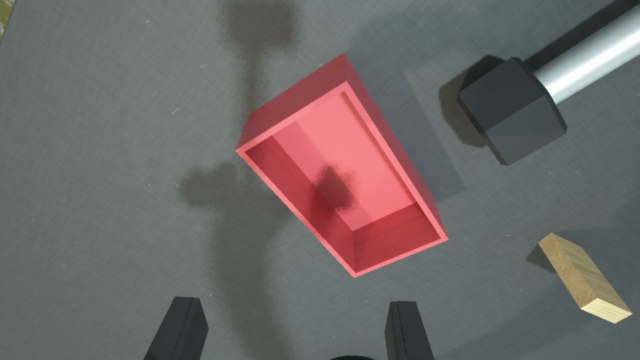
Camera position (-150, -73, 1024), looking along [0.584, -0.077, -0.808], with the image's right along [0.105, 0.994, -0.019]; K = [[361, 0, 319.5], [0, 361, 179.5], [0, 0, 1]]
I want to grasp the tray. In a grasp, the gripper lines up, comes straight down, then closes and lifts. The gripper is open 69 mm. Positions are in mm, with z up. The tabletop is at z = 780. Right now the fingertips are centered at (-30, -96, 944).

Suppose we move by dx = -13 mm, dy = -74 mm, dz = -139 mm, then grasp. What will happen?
A finger hits the tray on the way in.

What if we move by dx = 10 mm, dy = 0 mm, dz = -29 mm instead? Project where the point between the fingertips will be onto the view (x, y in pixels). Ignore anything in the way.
(303, 271)

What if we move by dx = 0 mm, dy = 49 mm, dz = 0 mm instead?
(428, 309)
